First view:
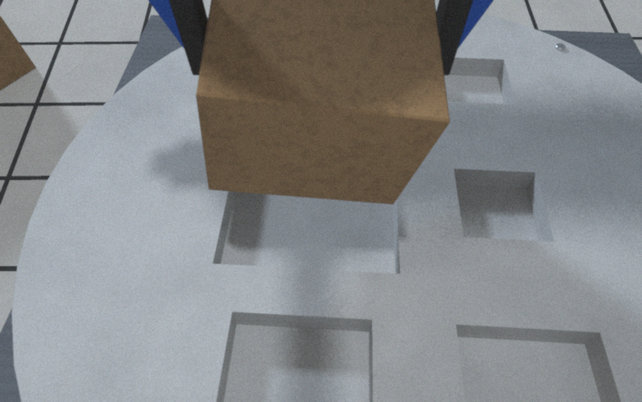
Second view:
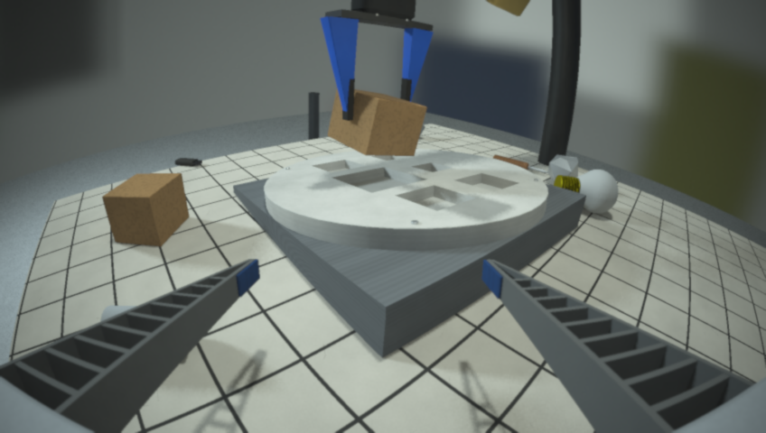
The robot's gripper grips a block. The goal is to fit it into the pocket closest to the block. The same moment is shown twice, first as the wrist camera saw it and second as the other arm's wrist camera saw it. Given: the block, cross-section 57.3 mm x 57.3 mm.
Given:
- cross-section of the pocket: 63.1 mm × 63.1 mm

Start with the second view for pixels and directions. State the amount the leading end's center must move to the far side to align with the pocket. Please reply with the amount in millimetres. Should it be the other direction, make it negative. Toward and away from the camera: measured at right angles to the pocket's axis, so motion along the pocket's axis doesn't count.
-5
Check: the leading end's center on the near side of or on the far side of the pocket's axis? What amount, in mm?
5 mm to the far side
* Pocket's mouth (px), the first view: [312, 193]
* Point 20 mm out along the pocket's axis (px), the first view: [311, 158]
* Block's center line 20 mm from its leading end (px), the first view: [314, 82]
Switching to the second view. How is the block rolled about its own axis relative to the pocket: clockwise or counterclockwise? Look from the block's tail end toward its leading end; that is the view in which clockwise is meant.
Counterclockwise
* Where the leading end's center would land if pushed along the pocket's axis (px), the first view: [307, 176]
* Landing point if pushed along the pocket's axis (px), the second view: [371, 176]
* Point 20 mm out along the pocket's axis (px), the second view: [378, 156]
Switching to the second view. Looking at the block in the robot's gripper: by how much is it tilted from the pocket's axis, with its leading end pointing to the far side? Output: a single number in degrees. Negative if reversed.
+3
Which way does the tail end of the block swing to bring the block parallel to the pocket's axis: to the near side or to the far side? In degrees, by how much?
3 degrees to the far side
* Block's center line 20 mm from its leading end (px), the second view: [375, 124]
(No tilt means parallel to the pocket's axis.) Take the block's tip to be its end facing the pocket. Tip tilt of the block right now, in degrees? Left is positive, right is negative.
+13°
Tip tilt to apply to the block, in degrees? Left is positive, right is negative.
-13°
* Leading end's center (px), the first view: [305, 121]
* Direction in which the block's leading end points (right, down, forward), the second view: [-0.22, 0.89, 0.40]
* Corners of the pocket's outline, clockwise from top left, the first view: [241, 129], [393, 136], [400, 273], [212, 263]
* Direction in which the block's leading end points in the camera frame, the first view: [-0.15, 0.42, 0.89]
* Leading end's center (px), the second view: [370, 145]
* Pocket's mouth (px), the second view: [378, 178]
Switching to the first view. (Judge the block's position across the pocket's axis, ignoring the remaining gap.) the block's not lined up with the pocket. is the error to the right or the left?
to the left
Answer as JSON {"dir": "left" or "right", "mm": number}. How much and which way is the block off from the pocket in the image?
{"dir": "left", "mm": 2}
